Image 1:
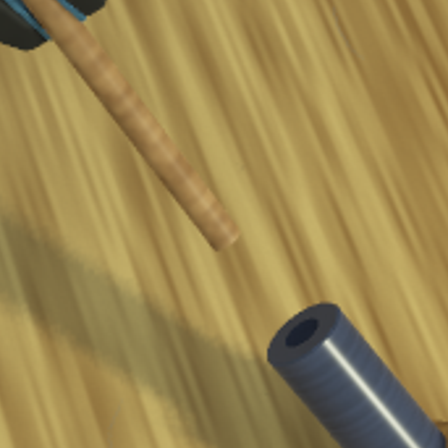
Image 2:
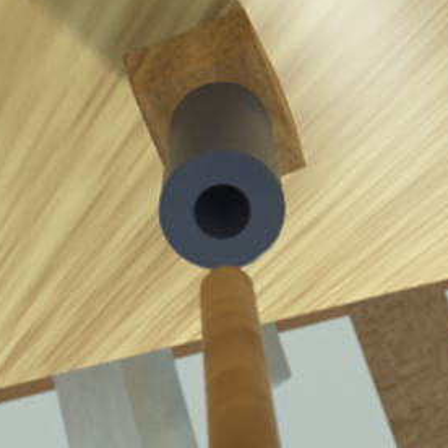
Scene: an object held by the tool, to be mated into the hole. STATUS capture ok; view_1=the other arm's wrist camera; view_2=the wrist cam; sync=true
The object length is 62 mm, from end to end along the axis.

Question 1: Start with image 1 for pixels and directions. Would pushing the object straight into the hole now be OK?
Not yet. Swing the object's rear end 2° left, pivoting on its tip. Then slide it straight in.
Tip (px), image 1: [226, 239]
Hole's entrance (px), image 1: [301, 332]
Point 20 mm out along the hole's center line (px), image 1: [230, 247]
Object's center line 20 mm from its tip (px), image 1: [156, 147]
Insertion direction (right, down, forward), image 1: [0.63, 0.70, 0.33]
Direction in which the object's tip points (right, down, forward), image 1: [0.60, 0.72, 0.34]
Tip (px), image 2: [226, 291]
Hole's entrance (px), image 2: [222, 211]
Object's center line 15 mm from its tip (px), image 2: [236, 372]
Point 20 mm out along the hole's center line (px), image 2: [223, 285]
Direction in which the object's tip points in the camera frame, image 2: [-0.08, -0.15, 0.99]
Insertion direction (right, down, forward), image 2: [-0.05, -0.13, 0.99]
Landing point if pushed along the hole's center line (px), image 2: [224, 211]
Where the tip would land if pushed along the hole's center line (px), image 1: [303, 331]
